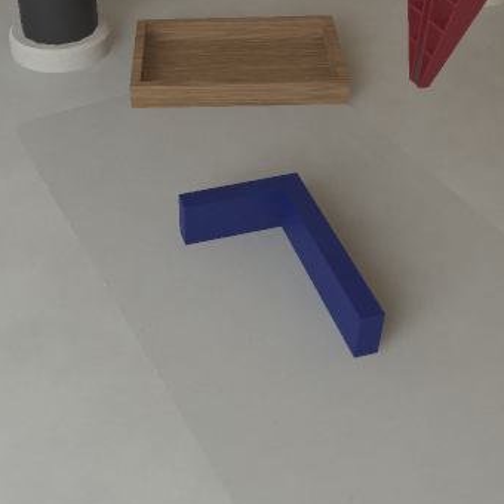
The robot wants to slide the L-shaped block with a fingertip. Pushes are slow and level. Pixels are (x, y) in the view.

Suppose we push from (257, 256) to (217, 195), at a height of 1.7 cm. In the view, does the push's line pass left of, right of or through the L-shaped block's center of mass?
Left of it

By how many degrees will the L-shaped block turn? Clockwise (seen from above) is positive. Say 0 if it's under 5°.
10
